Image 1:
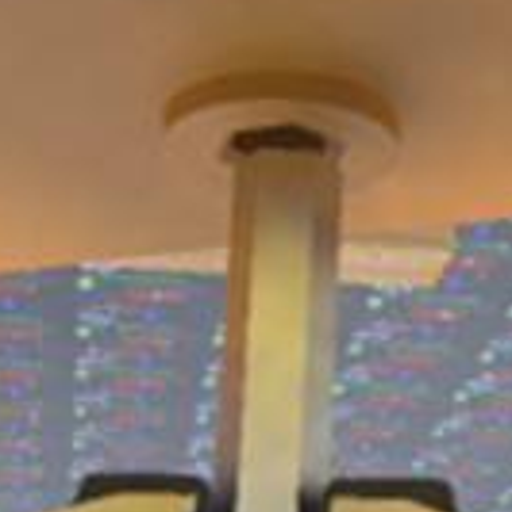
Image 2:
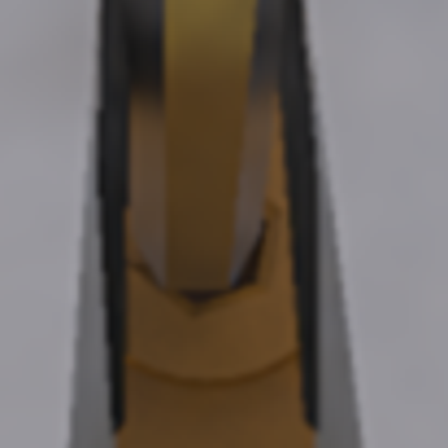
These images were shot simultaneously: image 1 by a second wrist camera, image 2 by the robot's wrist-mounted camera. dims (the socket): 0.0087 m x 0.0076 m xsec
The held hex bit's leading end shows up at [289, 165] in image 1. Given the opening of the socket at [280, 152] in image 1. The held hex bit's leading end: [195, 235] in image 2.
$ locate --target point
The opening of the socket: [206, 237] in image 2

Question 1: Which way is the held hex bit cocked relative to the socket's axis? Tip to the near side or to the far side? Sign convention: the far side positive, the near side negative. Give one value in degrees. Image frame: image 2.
1.3

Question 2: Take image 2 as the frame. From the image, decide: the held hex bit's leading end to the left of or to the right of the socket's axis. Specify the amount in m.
Left, 0.001 m

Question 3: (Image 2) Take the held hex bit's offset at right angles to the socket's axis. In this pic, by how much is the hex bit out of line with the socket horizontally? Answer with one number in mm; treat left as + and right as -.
+1 mm

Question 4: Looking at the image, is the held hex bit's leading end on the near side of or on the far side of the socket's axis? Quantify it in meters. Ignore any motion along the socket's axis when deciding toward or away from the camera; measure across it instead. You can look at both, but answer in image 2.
0.000 m

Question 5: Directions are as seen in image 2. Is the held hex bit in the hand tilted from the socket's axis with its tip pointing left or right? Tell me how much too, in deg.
Left, 1.5 deg

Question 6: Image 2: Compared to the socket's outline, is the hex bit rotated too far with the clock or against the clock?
with

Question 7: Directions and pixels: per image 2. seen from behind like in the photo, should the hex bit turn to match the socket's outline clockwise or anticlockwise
anticlockwise
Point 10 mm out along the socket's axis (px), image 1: [277, 273]
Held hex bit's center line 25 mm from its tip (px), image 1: [271, 473]
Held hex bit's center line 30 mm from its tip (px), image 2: [202, 69]
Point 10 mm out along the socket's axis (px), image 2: [204, 185]
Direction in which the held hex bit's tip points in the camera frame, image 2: [0.03, 0.48, 0.88]
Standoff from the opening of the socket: 0.001 m
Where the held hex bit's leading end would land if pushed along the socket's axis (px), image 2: [195, 241]
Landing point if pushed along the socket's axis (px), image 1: [289, 151]
